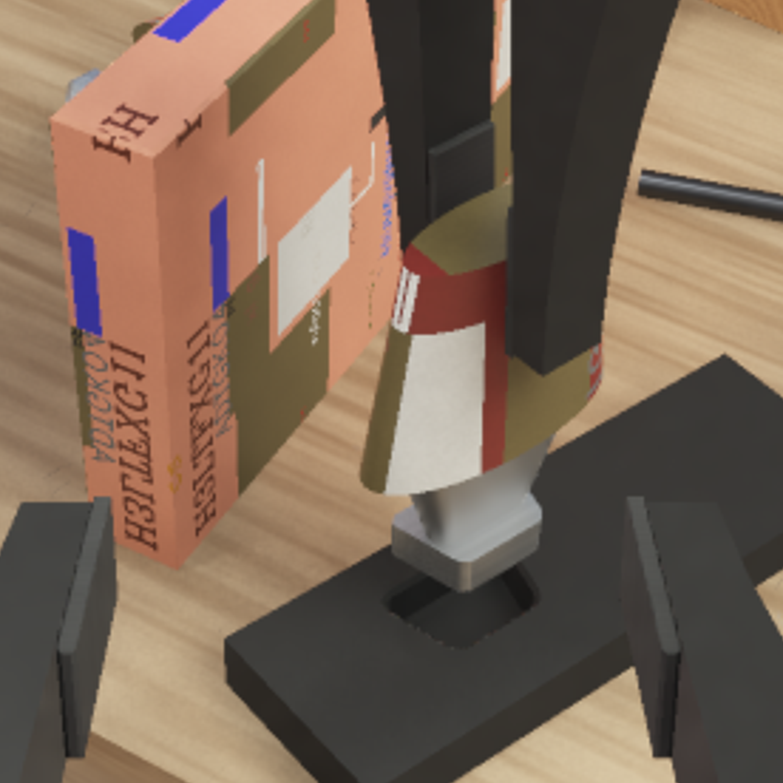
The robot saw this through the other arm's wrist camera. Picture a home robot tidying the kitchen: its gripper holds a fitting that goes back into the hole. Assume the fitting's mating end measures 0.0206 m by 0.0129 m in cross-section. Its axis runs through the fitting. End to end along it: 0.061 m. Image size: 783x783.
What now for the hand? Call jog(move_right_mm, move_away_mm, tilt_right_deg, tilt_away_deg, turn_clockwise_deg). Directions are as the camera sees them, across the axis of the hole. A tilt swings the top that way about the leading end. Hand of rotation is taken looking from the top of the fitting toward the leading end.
jog(0.2, 0.1, 0, 0, 0)
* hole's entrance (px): [469, 594]
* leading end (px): [470, 563]
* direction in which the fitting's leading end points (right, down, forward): [-0.03, 0.69, 0.73]
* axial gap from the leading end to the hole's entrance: 0.7 cm
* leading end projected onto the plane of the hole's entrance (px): [467, 595]
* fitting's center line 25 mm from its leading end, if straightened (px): [482, 437]
